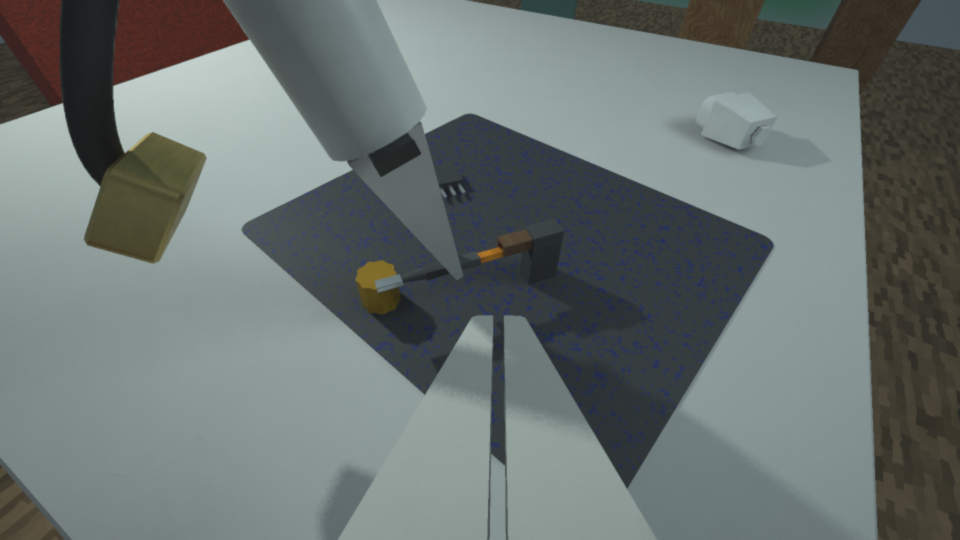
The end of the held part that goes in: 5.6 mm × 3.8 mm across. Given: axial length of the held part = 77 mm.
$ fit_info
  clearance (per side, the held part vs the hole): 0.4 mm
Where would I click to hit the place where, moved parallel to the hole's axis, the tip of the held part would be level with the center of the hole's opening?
(501, 251)
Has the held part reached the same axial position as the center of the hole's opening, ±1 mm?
Yes
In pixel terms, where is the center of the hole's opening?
(500, 247)
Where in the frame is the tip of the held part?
(501, 252)
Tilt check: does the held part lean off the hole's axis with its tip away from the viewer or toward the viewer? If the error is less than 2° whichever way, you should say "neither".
neither
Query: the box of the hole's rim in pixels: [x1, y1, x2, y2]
[498, 241, 503, 253]
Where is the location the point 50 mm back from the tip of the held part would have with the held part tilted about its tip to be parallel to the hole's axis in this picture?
(422, 274)
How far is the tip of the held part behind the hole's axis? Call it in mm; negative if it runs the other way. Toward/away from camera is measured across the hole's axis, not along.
+1
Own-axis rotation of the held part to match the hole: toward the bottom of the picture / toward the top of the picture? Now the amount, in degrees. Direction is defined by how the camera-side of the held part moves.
Can't tell exactly from this view: somewhere between 17.0° up and 34.0° down. A closer look or another angle would help.
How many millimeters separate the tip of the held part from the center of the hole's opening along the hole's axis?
0 mm
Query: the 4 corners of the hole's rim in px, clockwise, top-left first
(498, 241), (503, 247), (502, 253), (498, 246)
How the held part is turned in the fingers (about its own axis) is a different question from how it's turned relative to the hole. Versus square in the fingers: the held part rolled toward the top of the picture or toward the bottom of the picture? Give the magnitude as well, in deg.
Can't tell exactly from this view: somewhere between 24.0° up and 27.0° down. A closer look or another angle would help.
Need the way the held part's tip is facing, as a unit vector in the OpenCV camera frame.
[0.93, -0.26, 0.27]
